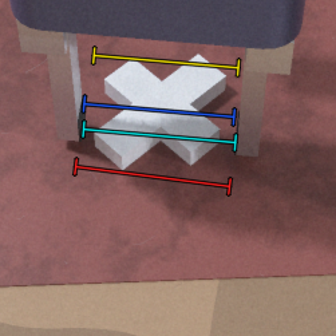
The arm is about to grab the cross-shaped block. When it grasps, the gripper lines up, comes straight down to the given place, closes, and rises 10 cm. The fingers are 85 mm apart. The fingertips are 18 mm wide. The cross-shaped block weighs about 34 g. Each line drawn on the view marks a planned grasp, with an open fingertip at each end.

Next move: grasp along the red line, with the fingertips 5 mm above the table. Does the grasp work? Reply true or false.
false
